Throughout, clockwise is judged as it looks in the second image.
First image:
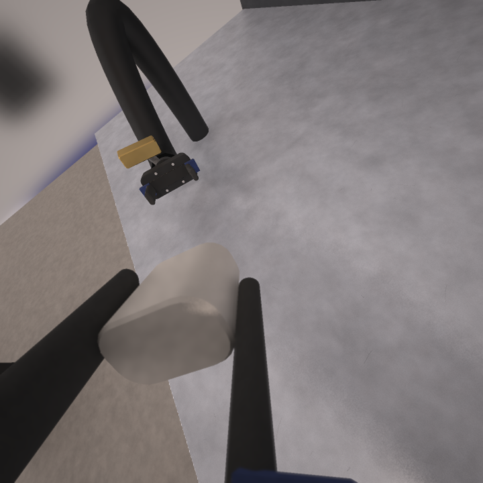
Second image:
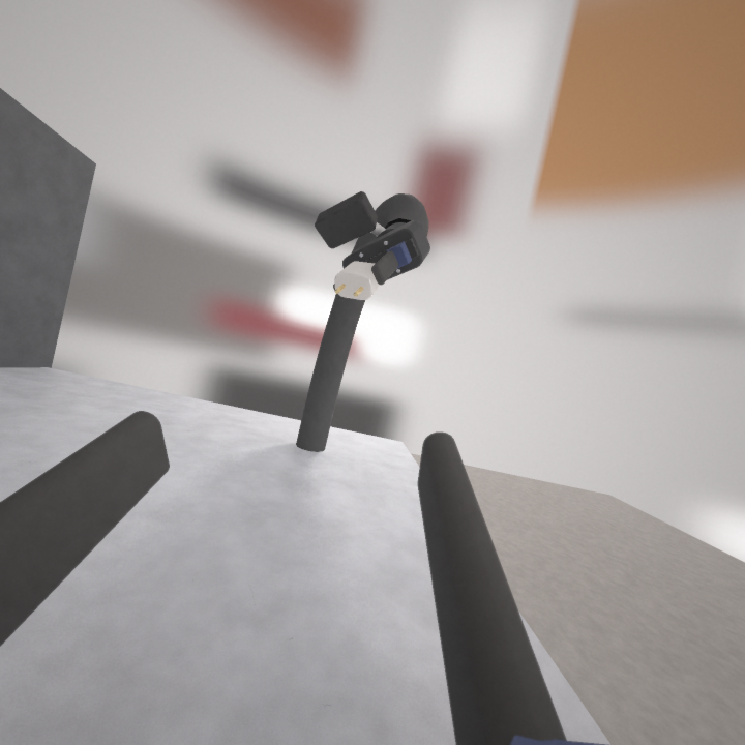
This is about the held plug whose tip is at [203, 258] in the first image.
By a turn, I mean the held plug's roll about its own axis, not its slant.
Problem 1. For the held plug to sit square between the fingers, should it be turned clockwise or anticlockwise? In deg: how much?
Anticlockwise, 29°
